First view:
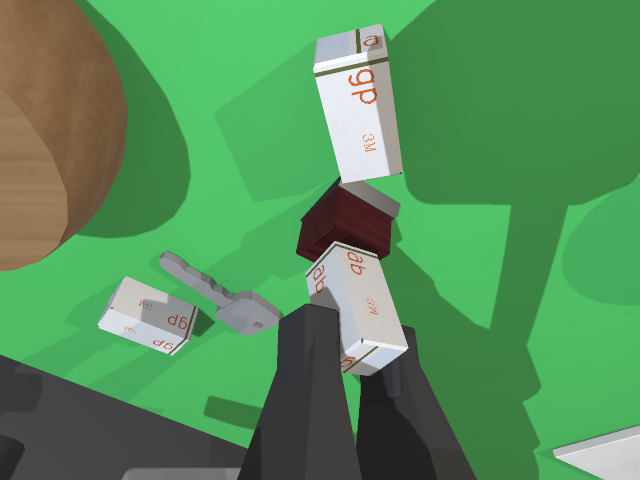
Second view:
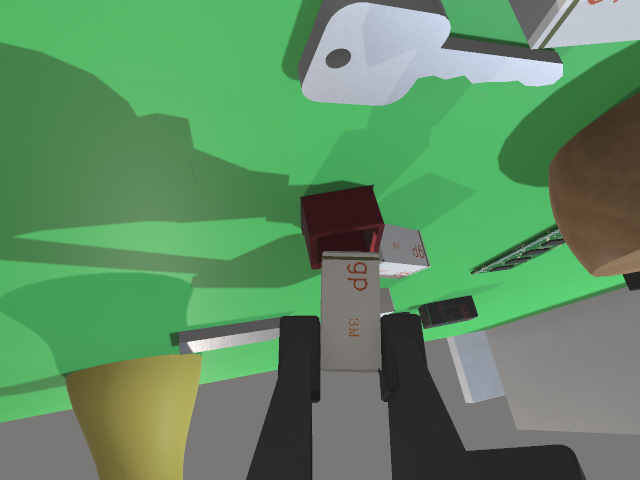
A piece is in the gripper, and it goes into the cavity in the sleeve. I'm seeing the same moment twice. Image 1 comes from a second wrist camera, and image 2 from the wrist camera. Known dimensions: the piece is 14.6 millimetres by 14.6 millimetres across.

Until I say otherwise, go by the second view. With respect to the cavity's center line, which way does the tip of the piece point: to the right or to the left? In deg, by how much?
15 degrees right

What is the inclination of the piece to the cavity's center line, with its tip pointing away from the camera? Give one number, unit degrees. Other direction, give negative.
-12

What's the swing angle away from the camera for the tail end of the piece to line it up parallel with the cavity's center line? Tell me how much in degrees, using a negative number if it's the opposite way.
-12
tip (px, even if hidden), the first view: (340, 261)
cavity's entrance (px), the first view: (341, 252)
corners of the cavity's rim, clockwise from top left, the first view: (304, 252), (335, 228), (380, 252), (347, 273)
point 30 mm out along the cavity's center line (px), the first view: (328, 353)
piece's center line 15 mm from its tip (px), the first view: (352, 307)
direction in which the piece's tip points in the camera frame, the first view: [-0.17, -0.74, 0.65]
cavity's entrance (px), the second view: (345, 248)
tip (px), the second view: (348, 257)
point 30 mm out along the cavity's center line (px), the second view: (374, 353)
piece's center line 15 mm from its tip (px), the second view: (348, 312)
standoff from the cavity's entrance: 3.1 mm
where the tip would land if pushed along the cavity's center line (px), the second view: (345, 248)
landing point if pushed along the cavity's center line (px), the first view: (341, 252)
